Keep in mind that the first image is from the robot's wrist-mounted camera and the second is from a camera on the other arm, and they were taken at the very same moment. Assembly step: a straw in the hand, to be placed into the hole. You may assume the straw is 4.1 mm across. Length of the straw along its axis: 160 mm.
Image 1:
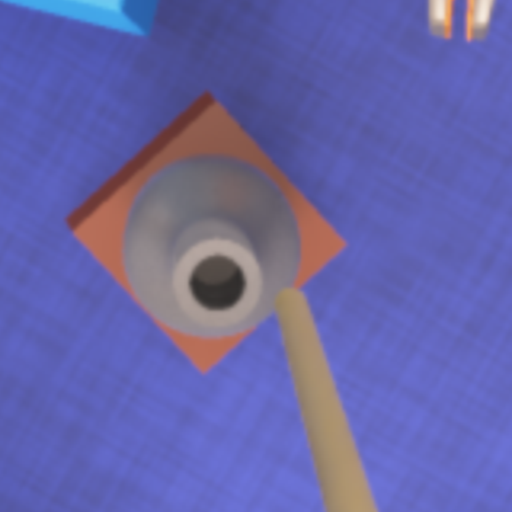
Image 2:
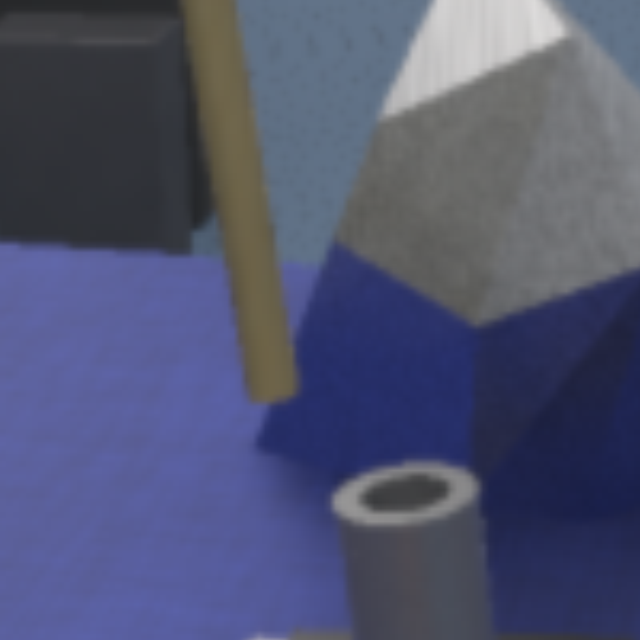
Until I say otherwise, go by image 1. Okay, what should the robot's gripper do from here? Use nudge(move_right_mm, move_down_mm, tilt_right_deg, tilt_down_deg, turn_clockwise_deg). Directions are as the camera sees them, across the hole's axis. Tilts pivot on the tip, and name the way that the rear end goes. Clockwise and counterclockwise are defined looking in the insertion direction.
nudge(-9.0, -1.5, 0, -3, 0)
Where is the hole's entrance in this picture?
(217, 282)
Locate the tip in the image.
(290, 303)
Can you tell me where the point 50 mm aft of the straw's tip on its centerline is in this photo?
(314, 384)
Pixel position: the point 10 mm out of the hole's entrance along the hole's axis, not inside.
(219, 292)
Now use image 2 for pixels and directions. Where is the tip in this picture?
(273, 393)
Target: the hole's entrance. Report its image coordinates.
(405, 493)
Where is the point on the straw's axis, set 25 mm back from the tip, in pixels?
(221, 79)
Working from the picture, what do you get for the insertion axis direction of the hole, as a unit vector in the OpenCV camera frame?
[0.18, 0.94, 0.30]
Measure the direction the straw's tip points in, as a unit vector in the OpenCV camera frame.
[0.18, 0.95, 0.26]
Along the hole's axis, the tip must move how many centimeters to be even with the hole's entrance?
1.01 cm
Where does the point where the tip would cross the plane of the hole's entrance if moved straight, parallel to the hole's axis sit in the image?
(291, 512)
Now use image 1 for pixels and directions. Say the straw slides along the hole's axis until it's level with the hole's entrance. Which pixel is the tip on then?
(286, 294)
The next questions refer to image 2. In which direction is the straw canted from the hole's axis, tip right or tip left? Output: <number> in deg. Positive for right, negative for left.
0
